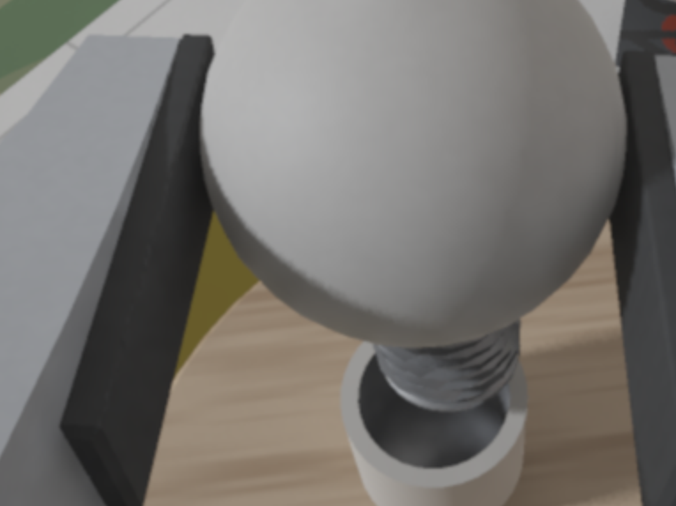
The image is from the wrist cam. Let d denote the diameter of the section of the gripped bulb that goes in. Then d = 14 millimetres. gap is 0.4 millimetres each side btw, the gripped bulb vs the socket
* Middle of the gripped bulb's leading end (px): x=449, y=346
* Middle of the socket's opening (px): x=433, y=393
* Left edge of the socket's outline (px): x=357, y=400
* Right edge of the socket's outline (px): x=509, y=386
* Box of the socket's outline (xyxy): [358, 324, 510, 469]
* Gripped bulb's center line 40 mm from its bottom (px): x=399, y=46
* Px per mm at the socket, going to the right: 10.3
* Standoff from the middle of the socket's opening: 4.1 mm
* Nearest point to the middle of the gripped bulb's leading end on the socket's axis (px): x=431, y=375
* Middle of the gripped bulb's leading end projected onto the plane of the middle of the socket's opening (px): x=450, y=365
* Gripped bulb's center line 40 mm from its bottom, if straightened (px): x=427, y=62
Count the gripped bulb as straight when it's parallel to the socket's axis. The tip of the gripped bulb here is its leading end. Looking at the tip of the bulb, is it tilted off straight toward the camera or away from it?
Toward
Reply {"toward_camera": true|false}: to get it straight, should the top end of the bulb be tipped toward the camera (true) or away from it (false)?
{"toward_camera": true}
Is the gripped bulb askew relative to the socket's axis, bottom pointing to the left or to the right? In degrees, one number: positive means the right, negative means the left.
2
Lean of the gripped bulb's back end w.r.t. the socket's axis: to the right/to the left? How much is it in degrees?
Left, 2°
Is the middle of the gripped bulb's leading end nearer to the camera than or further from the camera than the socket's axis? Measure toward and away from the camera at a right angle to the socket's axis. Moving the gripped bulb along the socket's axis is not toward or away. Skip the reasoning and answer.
Further
